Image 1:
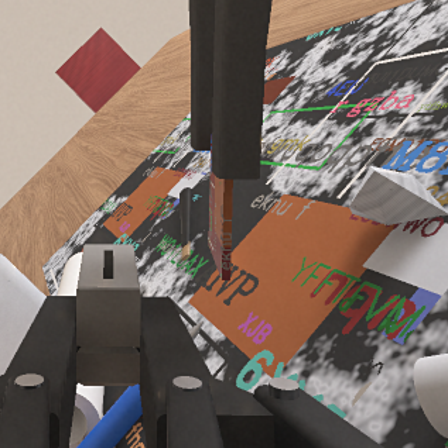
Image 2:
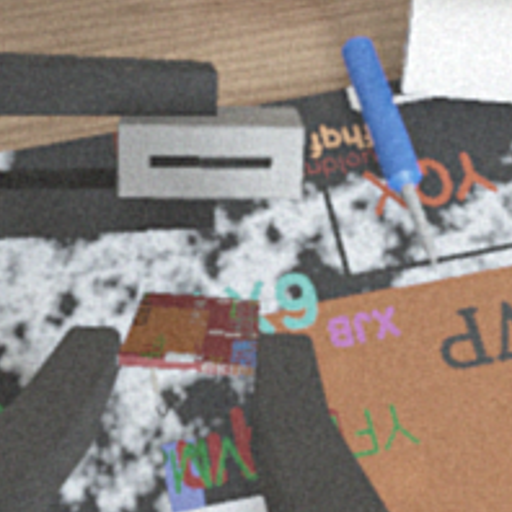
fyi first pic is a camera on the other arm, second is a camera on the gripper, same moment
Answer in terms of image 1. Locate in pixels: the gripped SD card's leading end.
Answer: (218, 261)
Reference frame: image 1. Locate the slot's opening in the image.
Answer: (108, 263)
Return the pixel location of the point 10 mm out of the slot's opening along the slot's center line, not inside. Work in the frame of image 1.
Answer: (108, 225)
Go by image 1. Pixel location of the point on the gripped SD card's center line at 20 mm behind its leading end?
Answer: (220, 186)
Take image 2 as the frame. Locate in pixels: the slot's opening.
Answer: (210, 162)
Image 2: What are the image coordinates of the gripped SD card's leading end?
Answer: (202, 299)
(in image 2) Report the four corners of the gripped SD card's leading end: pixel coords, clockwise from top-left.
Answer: (144, 290), (261, 299), (260, 309), (143, 299)
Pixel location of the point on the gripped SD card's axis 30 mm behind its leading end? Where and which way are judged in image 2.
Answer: (187, 361)
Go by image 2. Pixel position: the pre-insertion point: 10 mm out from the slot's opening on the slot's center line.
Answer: (210, 174)
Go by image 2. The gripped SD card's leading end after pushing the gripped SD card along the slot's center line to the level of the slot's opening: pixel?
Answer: (202, 297)
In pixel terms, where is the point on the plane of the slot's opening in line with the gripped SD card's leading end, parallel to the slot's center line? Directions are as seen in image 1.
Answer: (218, 265)
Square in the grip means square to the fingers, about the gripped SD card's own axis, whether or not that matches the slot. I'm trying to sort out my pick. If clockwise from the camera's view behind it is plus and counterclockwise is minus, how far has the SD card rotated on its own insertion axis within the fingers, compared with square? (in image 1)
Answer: 3°
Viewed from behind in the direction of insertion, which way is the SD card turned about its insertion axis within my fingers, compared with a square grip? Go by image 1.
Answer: Clockwise
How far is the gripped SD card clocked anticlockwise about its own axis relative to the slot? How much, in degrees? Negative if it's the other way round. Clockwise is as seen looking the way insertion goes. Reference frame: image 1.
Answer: -3
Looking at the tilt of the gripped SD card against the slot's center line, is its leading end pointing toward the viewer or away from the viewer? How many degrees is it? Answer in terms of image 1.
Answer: away, 4 degrees
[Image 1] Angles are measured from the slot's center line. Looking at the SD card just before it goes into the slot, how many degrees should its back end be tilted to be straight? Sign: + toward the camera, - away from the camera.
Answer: -4°
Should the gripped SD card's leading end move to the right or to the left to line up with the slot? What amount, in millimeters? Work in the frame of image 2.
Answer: right, 1 mm
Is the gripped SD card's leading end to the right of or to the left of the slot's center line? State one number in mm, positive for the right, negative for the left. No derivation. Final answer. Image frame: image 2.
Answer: -1
